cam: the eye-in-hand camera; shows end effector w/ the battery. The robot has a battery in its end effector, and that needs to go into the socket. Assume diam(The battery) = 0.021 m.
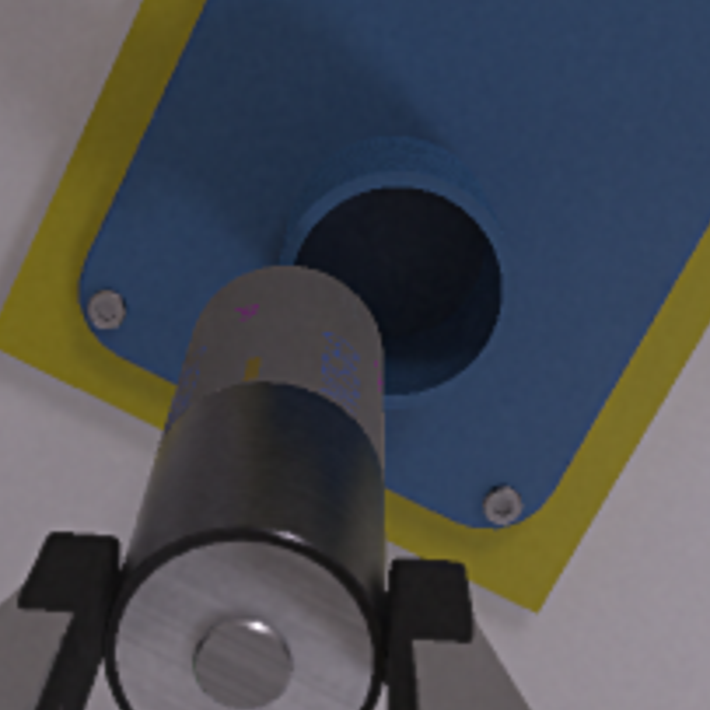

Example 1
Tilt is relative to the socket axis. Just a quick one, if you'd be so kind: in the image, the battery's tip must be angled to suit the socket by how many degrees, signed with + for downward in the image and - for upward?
+5.0°
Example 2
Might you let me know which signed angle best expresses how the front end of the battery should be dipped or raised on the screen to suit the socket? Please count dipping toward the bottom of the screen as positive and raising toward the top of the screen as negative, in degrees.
+5.0°
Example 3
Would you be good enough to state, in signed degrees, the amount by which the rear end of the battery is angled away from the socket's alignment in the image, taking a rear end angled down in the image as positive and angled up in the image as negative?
+5.0°
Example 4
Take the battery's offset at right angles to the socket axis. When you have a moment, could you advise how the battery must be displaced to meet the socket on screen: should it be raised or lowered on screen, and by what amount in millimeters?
Raised, 5.6 mm
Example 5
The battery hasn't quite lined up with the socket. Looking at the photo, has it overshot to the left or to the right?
It has overshot to the left.
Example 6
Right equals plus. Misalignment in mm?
-11.8 mm
